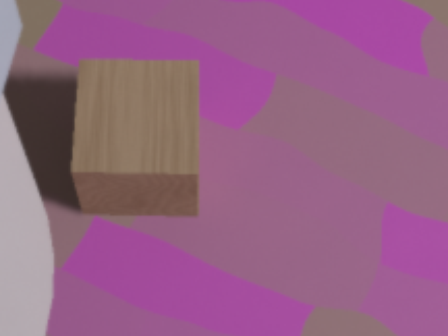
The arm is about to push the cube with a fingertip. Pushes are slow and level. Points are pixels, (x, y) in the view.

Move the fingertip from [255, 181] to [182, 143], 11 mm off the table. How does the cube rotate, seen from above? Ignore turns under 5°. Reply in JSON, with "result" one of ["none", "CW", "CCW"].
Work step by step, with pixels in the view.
In the view, it goes mostly left.
The center of mass is at [139, 139]. Projected to the push's height, it's at [141, 148].
The push's line passes above the center of mass.
Pushing left, above the center of mass, turns it counterclockwise.
Answer: {"result": "CCW"}
